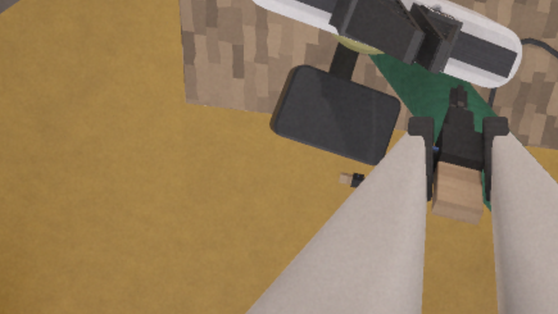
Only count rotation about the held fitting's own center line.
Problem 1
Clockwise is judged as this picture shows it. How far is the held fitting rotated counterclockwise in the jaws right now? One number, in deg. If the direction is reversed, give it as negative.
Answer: -17
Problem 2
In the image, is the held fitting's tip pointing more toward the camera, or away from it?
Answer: Away
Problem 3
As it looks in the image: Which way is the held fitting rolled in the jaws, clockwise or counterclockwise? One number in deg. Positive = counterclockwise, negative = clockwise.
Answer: -17
